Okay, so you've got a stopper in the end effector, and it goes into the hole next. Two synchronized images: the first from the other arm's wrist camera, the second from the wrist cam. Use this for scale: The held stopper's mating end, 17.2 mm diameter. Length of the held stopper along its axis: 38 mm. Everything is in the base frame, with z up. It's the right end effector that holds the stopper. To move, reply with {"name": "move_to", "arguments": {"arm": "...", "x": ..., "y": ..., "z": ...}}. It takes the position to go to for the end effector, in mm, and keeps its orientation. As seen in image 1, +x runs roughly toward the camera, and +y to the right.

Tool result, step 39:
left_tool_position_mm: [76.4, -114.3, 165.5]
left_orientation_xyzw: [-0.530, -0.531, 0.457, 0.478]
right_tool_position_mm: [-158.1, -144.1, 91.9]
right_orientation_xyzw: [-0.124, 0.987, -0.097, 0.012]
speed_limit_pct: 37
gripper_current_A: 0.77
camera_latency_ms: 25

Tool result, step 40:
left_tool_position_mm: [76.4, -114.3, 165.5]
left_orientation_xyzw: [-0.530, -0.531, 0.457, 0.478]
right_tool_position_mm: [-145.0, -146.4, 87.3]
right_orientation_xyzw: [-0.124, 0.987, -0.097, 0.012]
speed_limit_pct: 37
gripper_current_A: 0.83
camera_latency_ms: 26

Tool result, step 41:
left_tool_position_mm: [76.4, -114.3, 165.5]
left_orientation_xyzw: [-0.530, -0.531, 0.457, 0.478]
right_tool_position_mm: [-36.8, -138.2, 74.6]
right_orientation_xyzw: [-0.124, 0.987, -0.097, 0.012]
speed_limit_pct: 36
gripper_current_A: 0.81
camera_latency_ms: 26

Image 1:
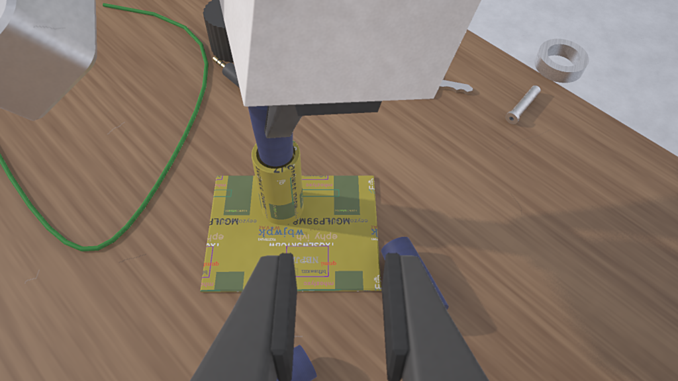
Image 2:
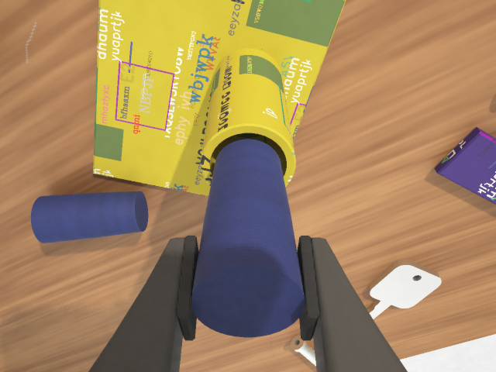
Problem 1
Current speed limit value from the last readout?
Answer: 36%
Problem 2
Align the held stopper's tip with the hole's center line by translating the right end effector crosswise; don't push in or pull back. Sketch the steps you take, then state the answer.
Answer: Now at [-36.8, -138.2, 74.6]
Move by [0.0, -0.2, 0.0]
x: -36.8 + 0.0 = -36.8
y: -138.2 - 0.2 = -138.4
z: 74.6 + 0.0 = 74.6
So: {"name": "move_to", "arguments": {"arm": "right", "x": -36.8, "y": -138.4, "z": 74.6}}
